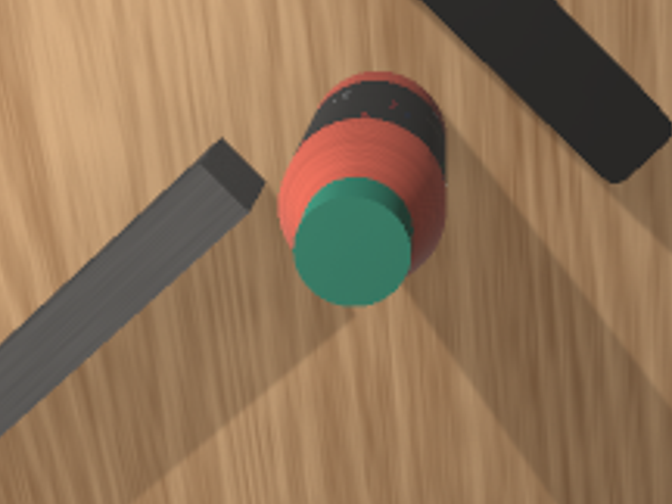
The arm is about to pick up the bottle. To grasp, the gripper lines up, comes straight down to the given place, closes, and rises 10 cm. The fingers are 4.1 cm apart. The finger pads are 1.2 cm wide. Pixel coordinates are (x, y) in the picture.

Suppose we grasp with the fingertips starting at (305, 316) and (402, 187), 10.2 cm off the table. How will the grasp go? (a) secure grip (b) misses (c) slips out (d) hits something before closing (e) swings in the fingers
a
